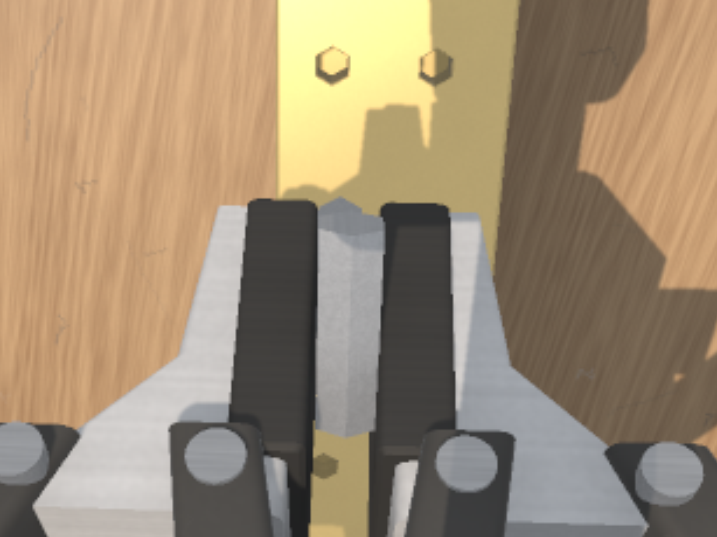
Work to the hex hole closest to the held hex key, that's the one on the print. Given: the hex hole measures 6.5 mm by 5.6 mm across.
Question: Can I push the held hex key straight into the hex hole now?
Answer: Yes. It's lined up and straight, so guide it straight in.
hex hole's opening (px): (332, 66)
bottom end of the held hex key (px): (339, 219)
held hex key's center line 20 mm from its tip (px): (342, 286)
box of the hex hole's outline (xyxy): [316, 48, 348, 83]
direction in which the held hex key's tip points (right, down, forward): [0.00, -0.46, 0.89]
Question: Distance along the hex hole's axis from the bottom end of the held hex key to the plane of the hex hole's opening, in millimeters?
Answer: Unclear when looking along the axis: roughly 62 to 83 mm. A side view would help.
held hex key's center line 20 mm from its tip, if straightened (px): (342, 287)
